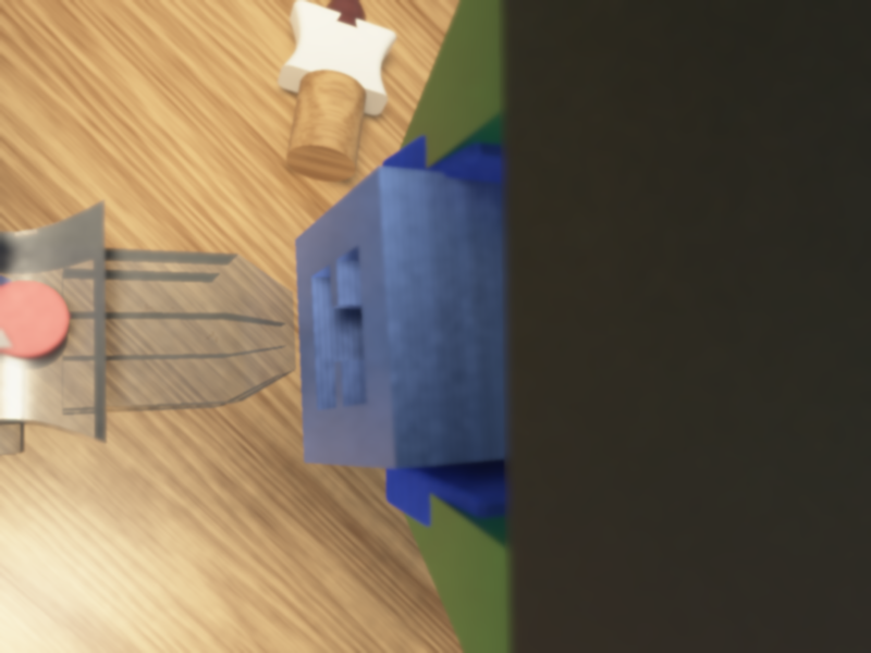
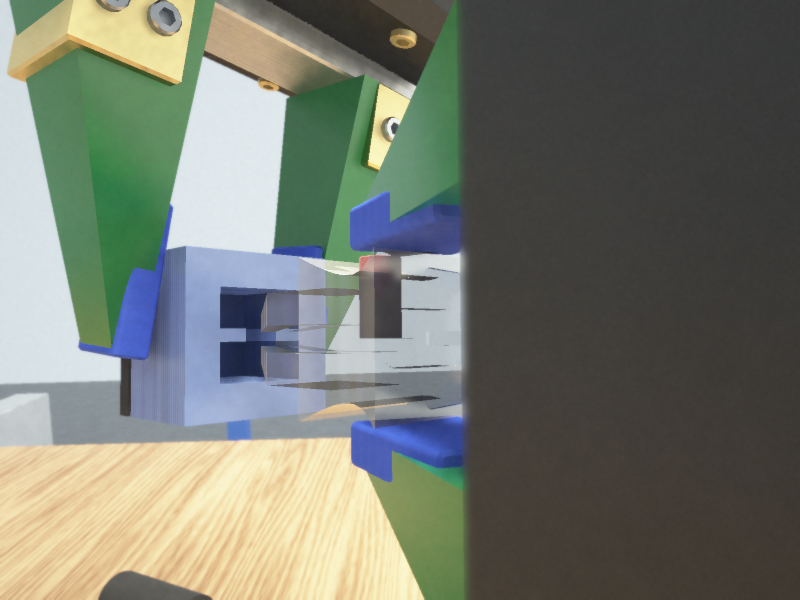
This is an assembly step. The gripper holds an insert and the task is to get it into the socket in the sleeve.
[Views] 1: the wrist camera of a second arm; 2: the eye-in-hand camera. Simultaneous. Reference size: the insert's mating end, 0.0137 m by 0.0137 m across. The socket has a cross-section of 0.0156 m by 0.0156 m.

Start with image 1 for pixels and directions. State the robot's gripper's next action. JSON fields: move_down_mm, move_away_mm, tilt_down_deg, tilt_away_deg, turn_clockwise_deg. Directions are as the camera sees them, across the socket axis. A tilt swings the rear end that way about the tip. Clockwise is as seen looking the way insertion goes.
{"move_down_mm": -0.2, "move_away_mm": -0.6, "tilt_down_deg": 0, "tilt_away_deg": 0, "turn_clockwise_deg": 0}
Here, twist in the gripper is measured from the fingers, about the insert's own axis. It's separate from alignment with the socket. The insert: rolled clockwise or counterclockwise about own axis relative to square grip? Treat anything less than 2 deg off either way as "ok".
ok
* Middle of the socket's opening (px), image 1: [336, 333]
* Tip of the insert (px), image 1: [284, 335]
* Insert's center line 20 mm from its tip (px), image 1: [70, 336]
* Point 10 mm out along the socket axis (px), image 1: [241, 334]
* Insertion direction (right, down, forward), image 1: [0.89, 0.00, 0.45]
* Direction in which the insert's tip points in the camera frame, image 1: [0.89, 0.00, 0.45]
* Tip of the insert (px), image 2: [281, 338]
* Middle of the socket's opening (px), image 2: [261, 334]
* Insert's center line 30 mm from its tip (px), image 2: [416, 338]
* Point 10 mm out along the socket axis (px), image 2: [297, 334]
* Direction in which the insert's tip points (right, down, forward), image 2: [-0.72, 0.04, 0.70]
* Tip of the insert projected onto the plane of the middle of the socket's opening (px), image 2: [261, 338]
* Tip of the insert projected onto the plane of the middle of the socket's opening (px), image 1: [334, 335]
